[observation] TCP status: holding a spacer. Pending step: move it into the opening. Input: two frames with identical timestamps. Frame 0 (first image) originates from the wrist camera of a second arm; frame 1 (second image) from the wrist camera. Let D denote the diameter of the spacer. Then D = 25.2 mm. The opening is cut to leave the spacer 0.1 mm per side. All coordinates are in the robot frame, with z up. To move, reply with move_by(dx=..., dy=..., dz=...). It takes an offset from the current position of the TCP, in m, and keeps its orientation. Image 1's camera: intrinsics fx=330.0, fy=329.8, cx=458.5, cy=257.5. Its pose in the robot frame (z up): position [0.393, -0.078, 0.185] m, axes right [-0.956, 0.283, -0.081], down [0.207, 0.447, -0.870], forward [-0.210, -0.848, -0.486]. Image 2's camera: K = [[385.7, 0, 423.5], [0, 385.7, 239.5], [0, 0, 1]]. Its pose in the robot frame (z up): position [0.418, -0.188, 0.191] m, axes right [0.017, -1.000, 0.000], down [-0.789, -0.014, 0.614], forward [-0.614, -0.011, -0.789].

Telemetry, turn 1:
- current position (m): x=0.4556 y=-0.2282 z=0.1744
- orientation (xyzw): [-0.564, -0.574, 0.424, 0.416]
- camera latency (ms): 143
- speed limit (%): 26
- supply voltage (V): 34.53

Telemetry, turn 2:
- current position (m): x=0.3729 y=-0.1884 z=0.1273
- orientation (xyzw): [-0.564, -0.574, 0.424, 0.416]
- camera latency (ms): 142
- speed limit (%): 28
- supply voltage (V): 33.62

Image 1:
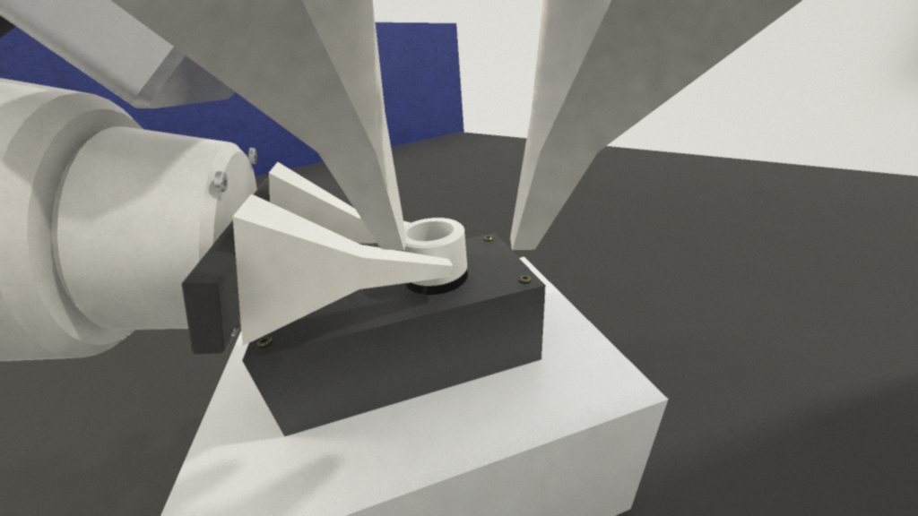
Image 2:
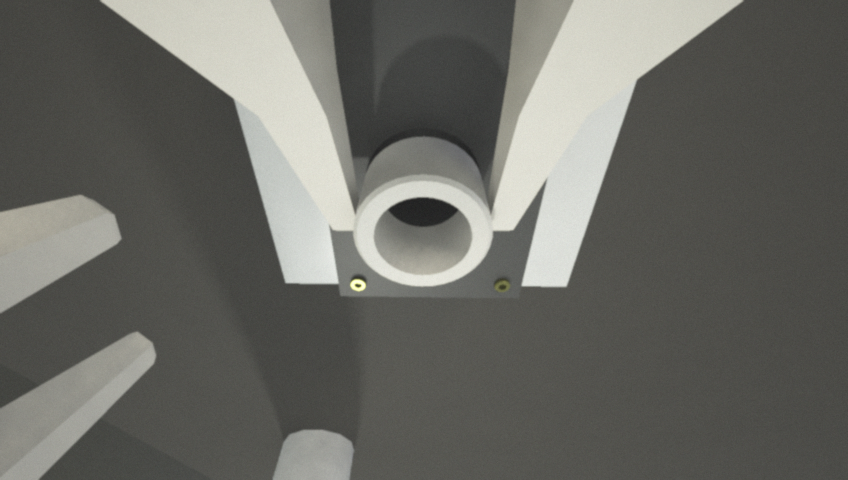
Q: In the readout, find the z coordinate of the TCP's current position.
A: 0.1273
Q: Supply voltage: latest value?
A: 33.62 V
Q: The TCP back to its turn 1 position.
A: move_by(dx=0.0827, dy=-0.0398, dz=0.0471)
